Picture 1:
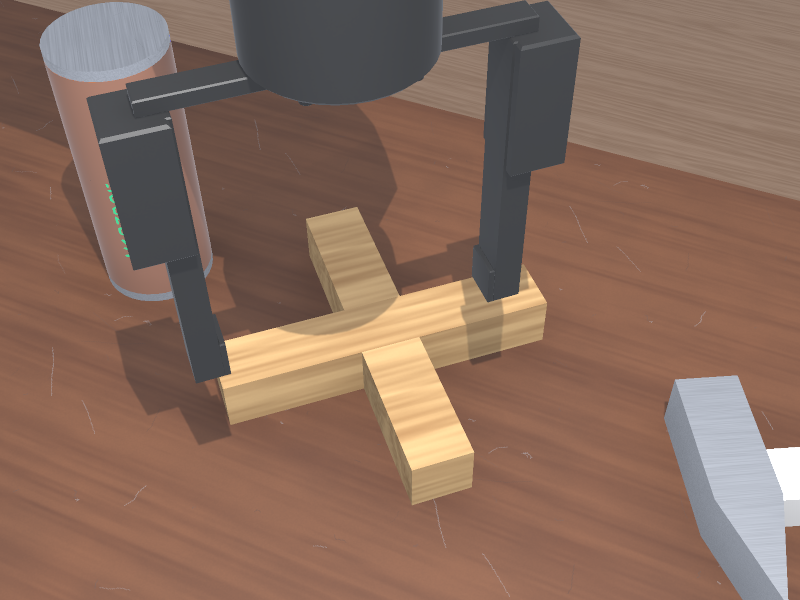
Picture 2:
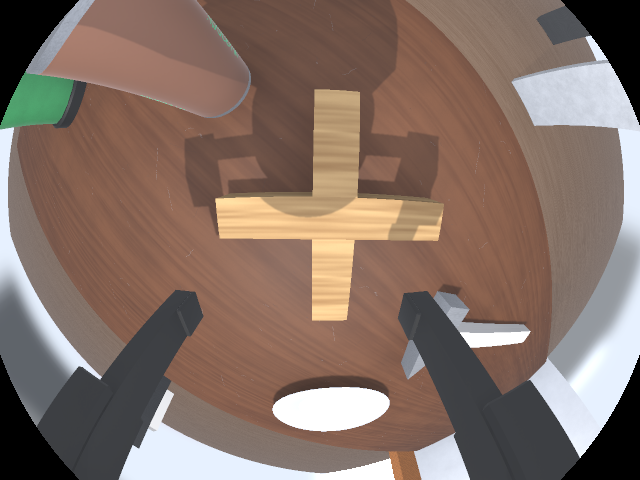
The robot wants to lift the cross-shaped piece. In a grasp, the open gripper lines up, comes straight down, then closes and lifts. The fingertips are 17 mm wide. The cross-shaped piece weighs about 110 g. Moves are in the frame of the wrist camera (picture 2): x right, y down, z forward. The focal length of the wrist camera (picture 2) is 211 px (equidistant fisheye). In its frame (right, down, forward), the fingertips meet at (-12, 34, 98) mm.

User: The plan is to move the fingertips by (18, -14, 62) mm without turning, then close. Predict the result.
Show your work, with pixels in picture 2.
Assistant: Open fingertips: (260, 266) and (394, 265)
Their height above the table: 7 mm
Way in: clear.
The fingers overlap it by 19 mm from their tips.
Width at the pads: 26 mm
Once gripped, the pads press on it head-on.
Weight: about 110 g
Center of mass: (332, 214), 42 mm horizontally from the middle of where it's gripped
The pads can hold that.
Answer: It's held firmly, and lifts cleanly.
